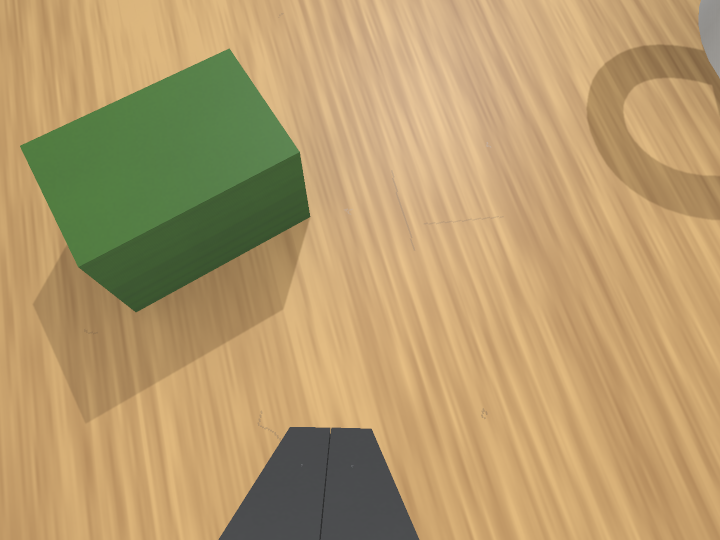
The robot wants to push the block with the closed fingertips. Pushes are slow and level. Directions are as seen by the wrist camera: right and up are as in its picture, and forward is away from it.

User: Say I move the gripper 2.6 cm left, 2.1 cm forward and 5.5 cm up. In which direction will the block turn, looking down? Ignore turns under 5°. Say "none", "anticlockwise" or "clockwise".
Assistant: anticlockwise

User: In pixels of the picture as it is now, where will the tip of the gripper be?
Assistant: [222, 173]

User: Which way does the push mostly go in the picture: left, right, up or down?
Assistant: up

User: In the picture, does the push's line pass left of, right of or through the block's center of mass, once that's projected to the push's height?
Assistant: Right of it
